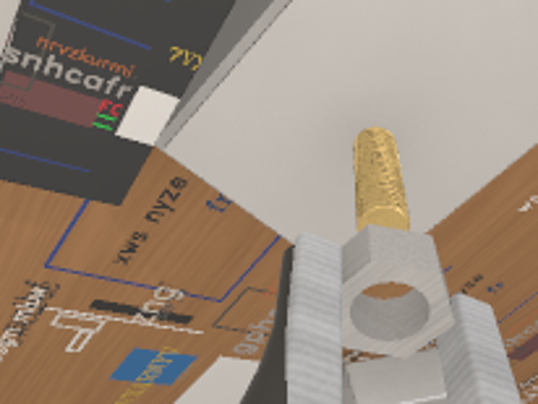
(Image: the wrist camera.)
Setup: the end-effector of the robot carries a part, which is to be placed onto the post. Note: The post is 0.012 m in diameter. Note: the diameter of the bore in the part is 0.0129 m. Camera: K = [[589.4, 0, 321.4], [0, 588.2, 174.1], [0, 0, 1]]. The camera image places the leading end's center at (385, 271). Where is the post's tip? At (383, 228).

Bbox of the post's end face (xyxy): [357, 206, 409, 249]
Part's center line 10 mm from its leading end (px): (389, 311)
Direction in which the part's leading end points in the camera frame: [0.03, -0.51, 0.86]
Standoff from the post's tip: 23.6 mm
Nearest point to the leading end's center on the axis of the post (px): (391, 303)
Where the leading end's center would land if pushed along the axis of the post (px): (378, 199)
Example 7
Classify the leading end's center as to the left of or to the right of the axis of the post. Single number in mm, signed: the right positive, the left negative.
-0.5
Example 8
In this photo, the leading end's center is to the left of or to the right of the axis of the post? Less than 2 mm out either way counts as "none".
none
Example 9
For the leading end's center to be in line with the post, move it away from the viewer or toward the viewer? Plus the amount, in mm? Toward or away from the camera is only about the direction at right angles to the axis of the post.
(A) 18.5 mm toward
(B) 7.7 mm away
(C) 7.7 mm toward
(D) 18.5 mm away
B
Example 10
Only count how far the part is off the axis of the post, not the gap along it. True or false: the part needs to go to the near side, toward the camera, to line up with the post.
False
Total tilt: 0.0°
